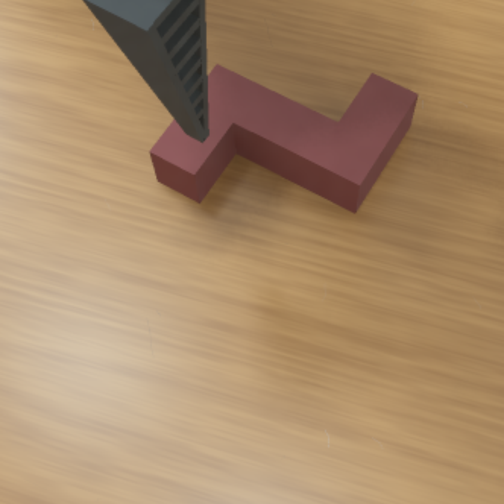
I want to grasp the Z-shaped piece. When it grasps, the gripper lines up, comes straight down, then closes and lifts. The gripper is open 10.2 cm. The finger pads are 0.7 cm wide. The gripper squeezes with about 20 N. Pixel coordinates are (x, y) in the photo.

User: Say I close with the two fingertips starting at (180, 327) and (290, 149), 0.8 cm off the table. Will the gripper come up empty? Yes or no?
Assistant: Yes
